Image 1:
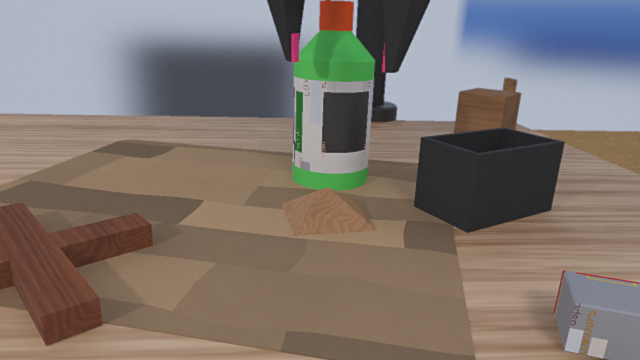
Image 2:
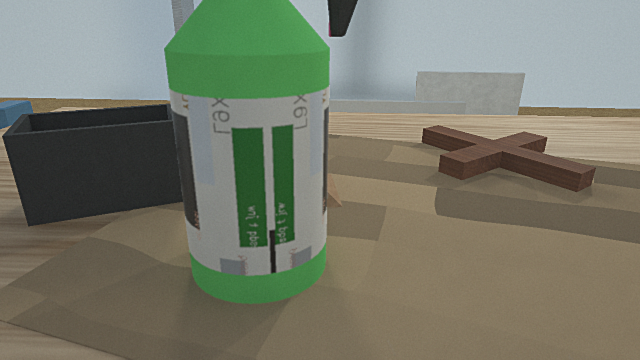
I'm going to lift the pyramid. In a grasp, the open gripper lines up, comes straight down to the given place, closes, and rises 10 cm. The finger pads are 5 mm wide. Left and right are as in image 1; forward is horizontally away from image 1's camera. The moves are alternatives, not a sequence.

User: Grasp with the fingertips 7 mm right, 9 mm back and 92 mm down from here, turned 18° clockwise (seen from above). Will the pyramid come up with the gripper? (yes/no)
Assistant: no

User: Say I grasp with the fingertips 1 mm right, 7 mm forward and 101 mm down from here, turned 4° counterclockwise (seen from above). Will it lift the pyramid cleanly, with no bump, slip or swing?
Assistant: No

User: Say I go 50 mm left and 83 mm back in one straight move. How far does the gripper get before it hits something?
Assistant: All the way
